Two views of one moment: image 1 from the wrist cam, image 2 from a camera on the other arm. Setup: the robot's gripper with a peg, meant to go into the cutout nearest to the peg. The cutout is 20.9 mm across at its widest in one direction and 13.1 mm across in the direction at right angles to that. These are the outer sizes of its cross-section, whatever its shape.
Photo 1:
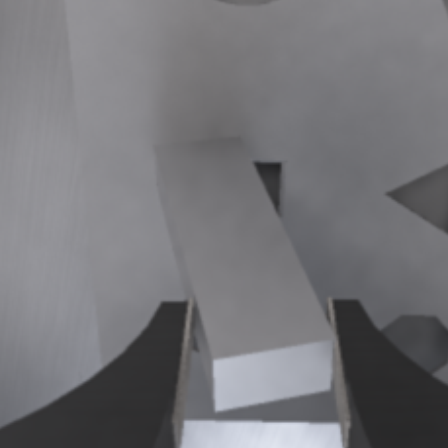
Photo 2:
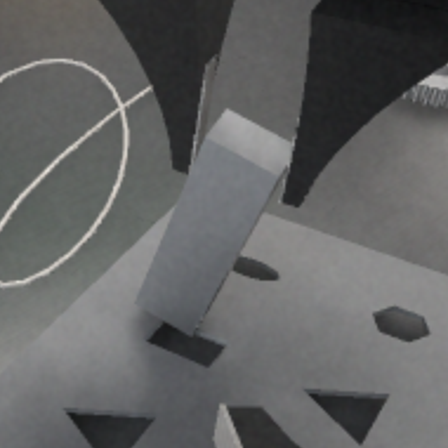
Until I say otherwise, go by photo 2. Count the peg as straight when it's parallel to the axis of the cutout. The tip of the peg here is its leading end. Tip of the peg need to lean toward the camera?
Yes
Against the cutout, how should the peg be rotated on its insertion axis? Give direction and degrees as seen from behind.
Clockwise 3°
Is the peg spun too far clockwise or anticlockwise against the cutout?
anticlockwise
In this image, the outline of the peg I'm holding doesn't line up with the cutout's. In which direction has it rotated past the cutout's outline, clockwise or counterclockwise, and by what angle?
Counterclockwise, 3°.
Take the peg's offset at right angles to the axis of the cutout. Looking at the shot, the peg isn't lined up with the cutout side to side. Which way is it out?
Left
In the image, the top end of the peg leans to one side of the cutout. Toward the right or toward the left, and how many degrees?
Toward the right, 10°
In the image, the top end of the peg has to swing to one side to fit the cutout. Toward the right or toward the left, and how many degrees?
Toward the left, 10°
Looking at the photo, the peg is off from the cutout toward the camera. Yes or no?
No
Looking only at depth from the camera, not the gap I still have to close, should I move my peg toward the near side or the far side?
Toward the near side.
